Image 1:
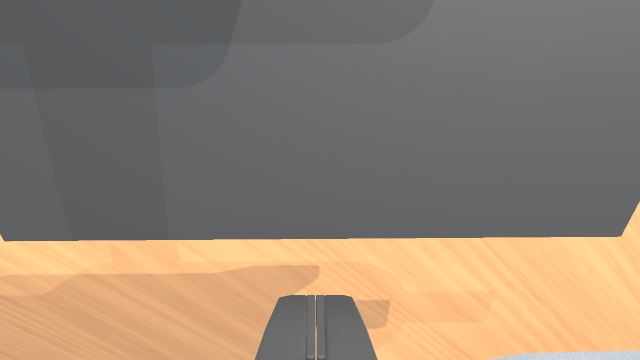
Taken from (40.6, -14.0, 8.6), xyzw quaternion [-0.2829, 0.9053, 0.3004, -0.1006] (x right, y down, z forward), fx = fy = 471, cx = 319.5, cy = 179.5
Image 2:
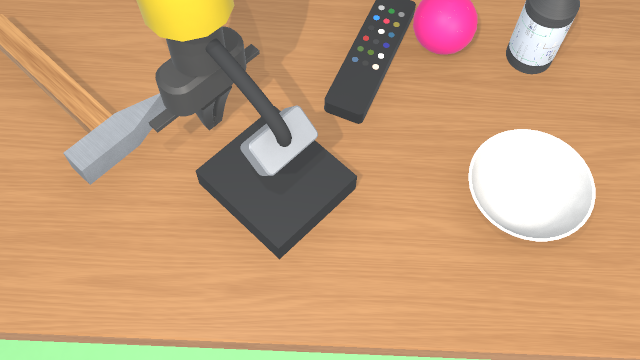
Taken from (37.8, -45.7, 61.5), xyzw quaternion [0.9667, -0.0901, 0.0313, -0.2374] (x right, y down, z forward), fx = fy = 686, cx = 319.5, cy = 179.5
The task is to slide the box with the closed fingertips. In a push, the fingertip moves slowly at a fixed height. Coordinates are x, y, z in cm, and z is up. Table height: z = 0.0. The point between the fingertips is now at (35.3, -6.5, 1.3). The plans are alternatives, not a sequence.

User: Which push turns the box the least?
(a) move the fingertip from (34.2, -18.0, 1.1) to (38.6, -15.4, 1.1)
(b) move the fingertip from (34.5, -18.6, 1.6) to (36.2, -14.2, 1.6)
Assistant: (a)

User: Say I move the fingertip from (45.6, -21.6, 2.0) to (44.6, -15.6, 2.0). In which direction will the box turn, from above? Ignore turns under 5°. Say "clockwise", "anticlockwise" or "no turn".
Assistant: anticlockwise

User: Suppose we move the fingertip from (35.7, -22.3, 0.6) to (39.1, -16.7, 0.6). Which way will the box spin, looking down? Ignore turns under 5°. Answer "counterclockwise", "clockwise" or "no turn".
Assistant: no turn
